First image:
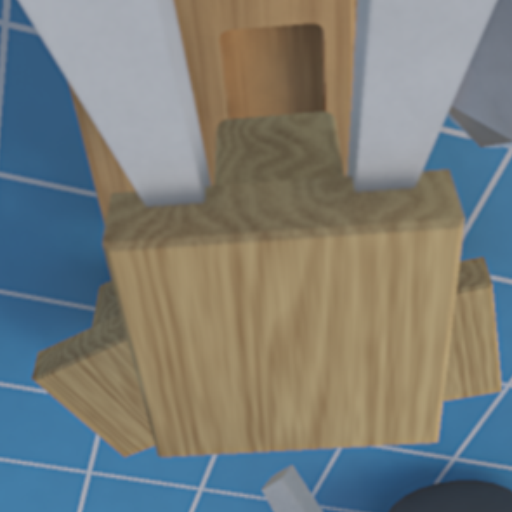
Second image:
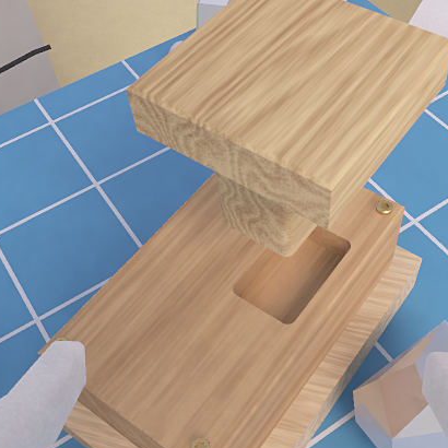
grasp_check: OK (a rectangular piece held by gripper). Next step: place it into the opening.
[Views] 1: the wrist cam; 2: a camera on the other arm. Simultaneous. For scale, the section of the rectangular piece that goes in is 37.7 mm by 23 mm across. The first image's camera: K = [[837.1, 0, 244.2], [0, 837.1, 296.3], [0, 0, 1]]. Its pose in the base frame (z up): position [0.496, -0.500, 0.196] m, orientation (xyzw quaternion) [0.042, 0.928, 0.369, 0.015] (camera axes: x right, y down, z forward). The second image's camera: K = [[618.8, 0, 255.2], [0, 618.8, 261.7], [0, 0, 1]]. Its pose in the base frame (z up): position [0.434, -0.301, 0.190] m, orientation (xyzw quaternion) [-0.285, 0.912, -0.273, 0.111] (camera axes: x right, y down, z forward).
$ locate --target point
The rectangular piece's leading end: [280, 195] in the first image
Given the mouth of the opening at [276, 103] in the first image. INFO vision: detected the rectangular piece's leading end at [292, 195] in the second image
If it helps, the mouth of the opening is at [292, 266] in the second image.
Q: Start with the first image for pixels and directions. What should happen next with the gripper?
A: It's lined up and straight, so guide it straight in.
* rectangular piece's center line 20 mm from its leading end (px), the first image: [284, 259]
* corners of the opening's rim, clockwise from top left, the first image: [217, 30], [324, 22], [327, 166], [233, 173]
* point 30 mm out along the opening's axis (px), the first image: [280, 176]
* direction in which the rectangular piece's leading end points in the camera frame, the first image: [0.00, -0.69, 0.73]
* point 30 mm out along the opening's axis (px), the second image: [293, 209]
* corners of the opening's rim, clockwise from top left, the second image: [295, 213], [353, 243], [290, 327], [229, 290]
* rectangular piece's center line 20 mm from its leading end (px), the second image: [292, 143]
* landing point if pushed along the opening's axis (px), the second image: [292, 266]
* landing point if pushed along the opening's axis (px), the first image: [275, 103]
